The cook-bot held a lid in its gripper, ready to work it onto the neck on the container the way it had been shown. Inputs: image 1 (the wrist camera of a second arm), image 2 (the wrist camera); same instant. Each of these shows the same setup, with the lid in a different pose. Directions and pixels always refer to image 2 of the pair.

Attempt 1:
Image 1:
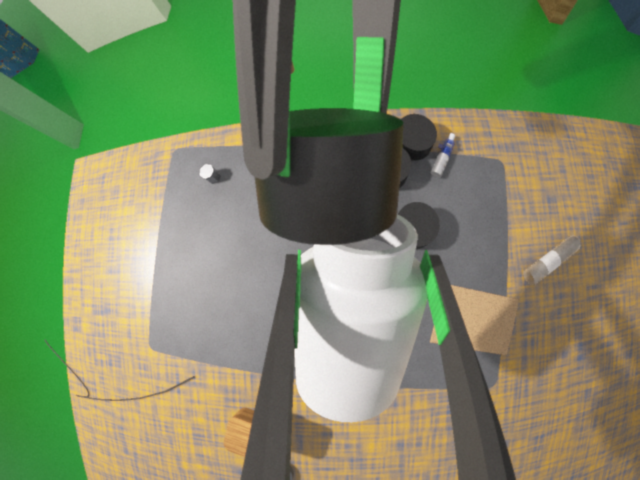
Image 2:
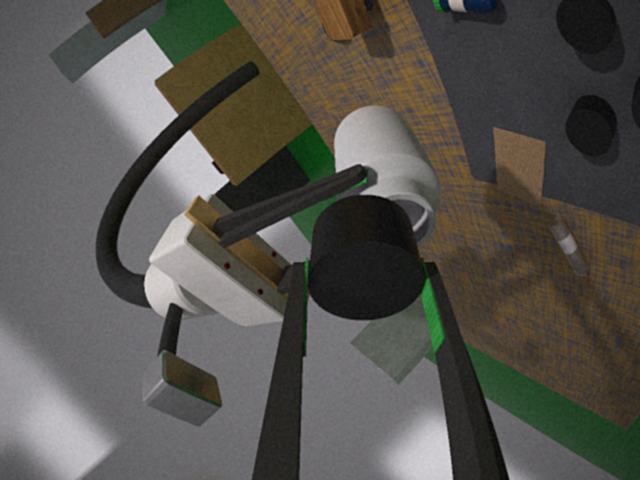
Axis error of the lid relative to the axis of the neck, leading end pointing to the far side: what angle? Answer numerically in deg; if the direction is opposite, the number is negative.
2
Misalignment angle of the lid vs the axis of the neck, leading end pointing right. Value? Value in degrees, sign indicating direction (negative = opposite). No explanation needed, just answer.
2
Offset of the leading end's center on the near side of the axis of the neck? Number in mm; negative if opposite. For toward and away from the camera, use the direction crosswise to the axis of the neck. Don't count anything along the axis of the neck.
10.3
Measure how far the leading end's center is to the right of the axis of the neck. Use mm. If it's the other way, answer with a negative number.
-17.6
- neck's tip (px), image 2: (397, 226)
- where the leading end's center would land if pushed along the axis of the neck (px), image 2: (360, 217)

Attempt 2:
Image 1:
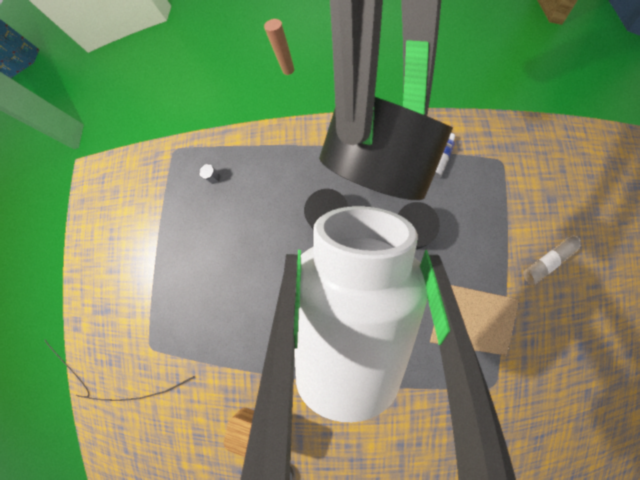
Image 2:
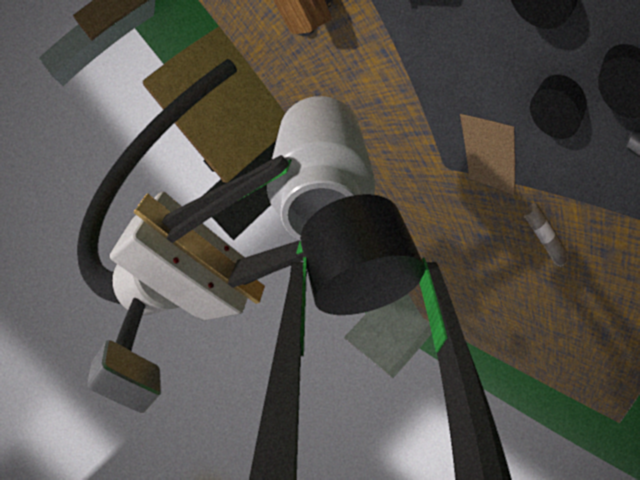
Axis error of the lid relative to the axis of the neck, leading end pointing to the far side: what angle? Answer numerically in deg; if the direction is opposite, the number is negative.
-12
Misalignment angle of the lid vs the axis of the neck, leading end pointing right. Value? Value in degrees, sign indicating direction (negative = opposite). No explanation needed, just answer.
-11
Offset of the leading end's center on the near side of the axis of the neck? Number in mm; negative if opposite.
4.5
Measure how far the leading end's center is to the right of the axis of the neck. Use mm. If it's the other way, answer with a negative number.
13.5
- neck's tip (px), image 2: (321, 216)
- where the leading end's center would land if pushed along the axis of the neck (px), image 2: (348, 207)
